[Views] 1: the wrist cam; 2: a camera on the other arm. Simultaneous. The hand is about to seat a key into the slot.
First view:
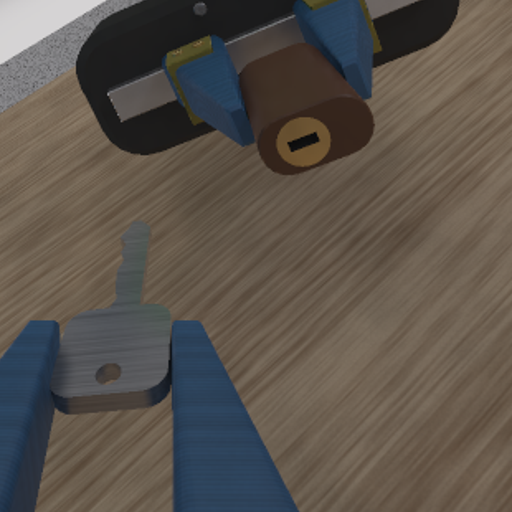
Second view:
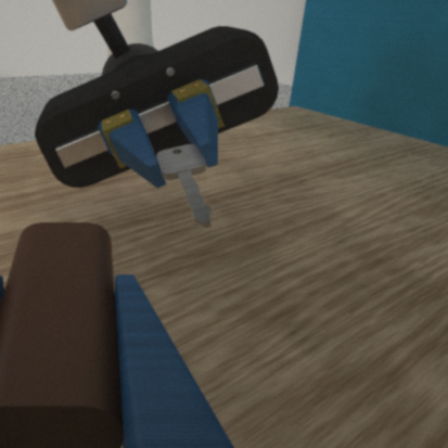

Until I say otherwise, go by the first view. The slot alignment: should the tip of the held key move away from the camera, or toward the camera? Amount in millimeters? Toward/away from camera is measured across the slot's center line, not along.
Toward, 11.6 mm
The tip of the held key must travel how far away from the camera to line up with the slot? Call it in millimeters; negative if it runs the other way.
-11.6
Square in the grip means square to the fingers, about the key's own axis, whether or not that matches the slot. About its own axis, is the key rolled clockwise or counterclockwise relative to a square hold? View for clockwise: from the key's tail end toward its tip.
Counterclockwise
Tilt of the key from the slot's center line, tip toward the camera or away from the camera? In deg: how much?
Away, 2°
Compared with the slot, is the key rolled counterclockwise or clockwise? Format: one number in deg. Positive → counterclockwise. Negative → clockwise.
-15
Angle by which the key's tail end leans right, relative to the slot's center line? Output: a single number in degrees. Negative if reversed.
0
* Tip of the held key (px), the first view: [137, 225]
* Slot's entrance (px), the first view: [303, 141]
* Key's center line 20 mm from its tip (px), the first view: [127, 281]
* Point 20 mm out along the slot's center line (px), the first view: [324, 185]
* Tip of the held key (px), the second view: [207, 224]
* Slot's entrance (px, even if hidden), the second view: [75, 243]
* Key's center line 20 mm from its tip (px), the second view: [191, 187]
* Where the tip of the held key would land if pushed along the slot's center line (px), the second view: [216, 244]
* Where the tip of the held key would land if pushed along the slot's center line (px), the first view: [140, 204]
